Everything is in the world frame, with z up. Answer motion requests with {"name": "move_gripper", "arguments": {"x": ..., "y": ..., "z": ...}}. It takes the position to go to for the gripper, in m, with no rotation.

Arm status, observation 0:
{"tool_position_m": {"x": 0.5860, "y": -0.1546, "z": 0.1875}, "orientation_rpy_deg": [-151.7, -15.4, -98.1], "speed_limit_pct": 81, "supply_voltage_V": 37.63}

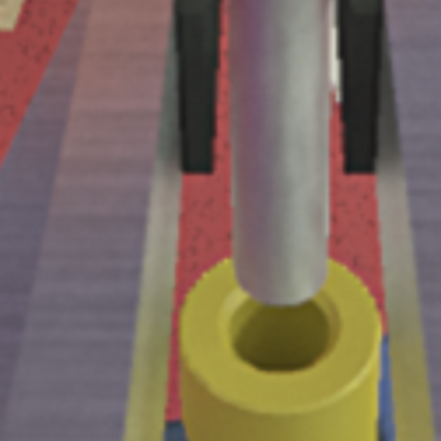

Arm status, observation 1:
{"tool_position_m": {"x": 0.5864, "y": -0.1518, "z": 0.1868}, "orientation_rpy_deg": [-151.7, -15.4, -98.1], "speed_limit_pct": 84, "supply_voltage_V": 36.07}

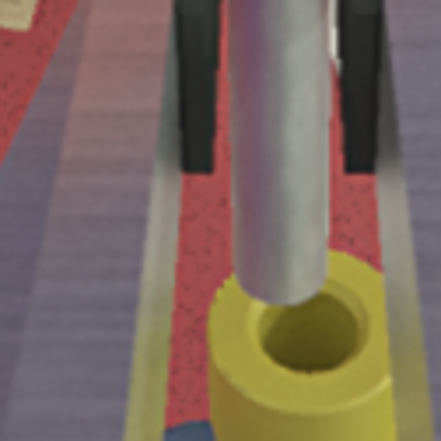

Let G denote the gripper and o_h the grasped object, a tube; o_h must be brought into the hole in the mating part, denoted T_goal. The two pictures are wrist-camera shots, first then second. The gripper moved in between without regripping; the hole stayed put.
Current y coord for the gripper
-0.1518
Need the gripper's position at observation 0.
{"x": 0.5860, "y": -0.1546, "z": 0.1875}
